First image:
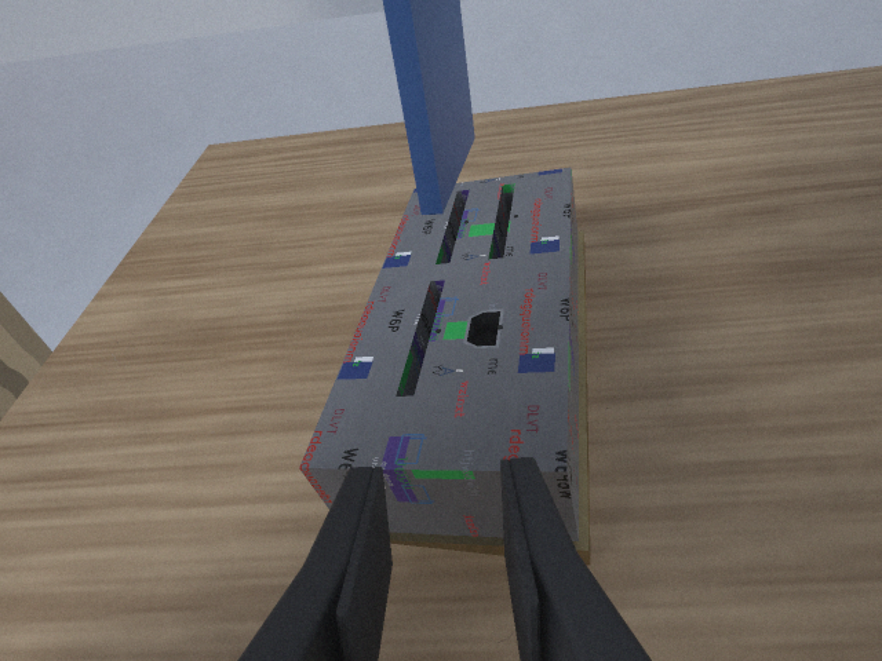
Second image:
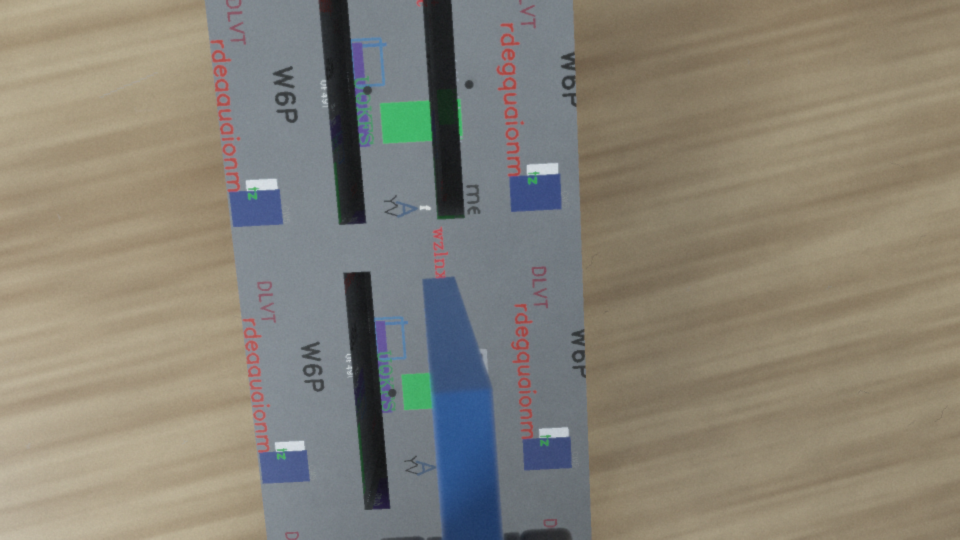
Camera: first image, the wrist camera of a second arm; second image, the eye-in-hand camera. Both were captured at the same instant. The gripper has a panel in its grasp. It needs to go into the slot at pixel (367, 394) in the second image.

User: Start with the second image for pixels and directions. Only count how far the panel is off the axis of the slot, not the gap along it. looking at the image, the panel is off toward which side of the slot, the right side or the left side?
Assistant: the right side
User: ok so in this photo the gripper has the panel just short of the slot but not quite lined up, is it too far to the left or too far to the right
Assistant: too far to the right
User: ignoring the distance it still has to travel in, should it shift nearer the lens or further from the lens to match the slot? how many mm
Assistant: further from the lens, 17 mm
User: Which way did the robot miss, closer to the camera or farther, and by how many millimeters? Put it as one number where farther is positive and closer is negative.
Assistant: -17 mm
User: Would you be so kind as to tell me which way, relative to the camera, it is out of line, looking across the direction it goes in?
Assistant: Toward the camera
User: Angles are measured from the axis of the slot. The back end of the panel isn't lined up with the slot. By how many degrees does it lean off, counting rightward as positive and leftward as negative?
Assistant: +3°
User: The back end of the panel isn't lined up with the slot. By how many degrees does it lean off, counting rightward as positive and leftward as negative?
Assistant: +3°
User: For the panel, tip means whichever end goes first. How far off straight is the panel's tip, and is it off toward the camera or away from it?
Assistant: 8°, away from the camera
